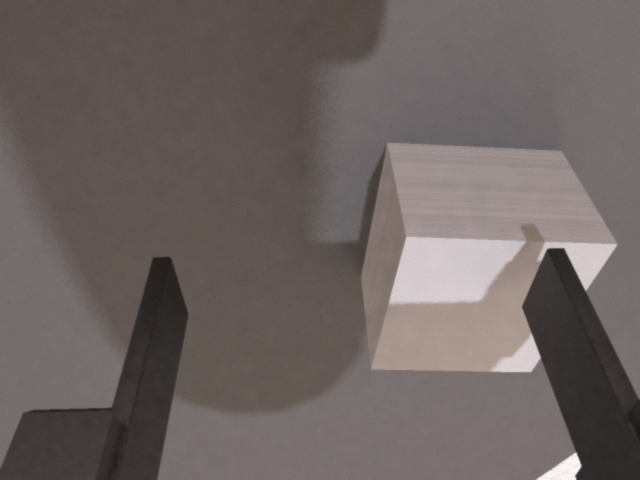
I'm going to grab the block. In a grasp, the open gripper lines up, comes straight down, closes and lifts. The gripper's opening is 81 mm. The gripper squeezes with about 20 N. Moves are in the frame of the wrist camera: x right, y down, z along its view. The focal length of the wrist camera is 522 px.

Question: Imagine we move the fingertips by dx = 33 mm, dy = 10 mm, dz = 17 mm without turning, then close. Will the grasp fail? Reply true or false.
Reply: true
